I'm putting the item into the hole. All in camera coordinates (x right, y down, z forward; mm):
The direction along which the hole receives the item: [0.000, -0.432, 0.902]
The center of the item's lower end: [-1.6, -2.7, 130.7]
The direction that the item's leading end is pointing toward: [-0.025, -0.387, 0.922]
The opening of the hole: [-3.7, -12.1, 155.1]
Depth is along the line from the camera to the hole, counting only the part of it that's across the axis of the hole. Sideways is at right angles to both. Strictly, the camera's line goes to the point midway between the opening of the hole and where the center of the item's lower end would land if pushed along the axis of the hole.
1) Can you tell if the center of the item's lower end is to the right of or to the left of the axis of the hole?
Right

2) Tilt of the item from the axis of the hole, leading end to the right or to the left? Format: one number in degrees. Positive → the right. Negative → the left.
-1

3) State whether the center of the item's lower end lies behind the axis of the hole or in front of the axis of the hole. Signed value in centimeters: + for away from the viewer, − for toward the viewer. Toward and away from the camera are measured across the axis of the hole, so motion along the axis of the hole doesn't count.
-0.21

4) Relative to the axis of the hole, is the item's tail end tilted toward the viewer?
Yes
